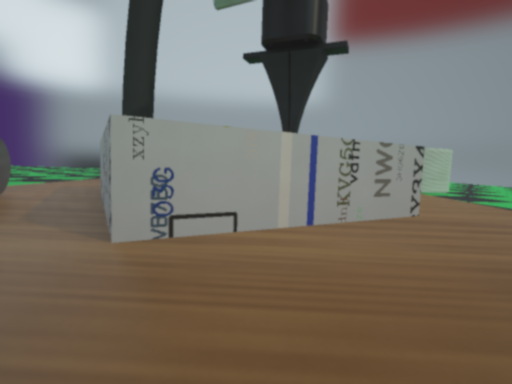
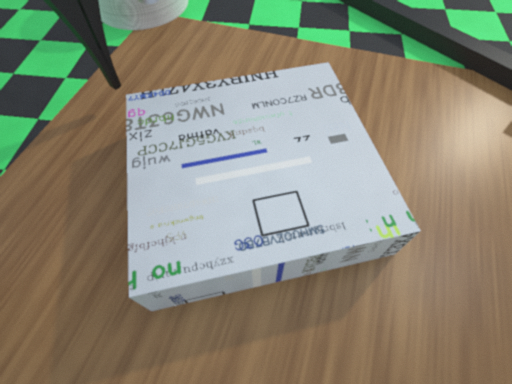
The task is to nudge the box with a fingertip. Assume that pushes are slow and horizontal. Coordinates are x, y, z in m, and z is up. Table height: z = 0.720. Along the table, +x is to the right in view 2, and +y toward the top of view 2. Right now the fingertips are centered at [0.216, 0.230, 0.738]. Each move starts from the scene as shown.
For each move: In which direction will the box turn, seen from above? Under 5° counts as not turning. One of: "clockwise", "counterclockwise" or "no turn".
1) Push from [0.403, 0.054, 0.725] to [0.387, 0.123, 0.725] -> counterclockwise
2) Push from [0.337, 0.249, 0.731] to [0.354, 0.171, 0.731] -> clockwise
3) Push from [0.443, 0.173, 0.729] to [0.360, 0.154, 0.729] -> no turn
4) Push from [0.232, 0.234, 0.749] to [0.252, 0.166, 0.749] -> counterclockwise
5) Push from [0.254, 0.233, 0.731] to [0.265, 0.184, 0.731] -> counterclockwise
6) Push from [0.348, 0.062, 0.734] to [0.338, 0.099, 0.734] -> no turn
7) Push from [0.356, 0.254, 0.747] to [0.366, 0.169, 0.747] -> clockwise
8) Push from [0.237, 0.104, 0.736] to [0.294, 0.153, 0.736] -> clockwise
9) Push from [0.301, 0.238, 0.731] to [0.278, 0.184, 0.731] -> counterclockwise
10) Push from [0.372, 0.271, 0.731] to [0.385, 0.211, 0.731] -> clockwise
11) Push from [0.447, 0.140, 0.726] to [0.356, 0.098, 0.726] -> clockwise
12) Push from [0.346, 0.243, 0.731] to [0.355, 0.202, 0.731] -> clockwise
